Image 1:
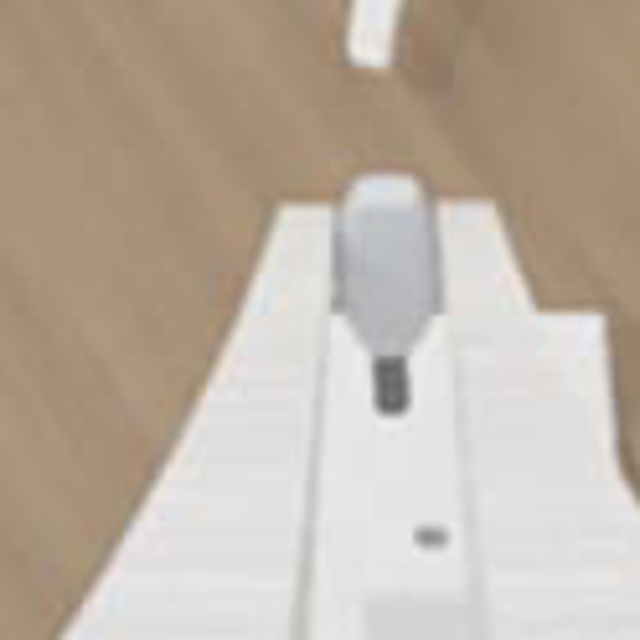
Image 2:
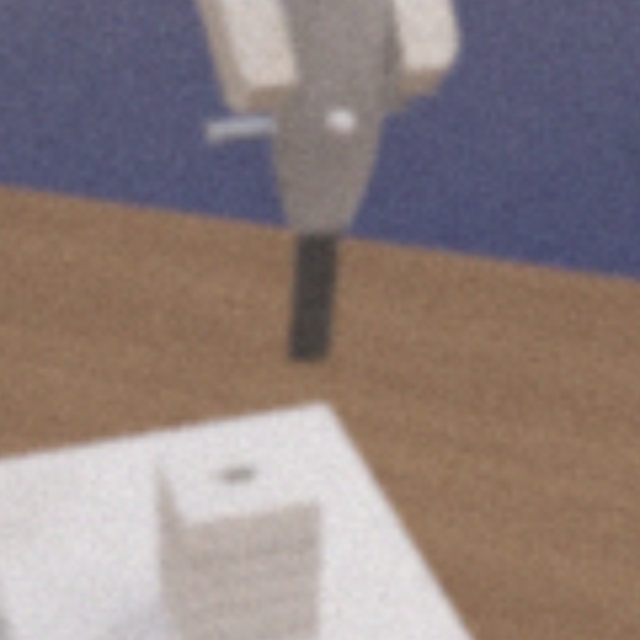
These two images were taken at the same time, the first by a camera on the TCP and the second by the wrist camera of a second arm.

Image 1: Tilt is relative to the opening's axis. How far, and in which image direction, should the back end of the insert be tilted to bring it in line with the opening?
3° to the right
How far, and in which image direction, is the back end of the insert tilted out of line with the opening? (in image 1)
3° to the left
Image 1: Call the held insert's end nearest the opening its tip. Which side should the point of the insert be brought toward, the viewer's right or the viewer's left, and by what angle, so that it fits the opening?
The viewer's left, 3°
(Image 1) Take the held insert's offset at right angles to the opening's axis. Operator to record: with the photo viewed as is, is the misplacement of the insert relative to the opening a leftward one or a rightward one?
Leftward
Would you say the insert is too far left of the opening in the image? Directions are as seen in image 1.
Yes
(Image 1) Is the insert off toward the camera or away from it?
away
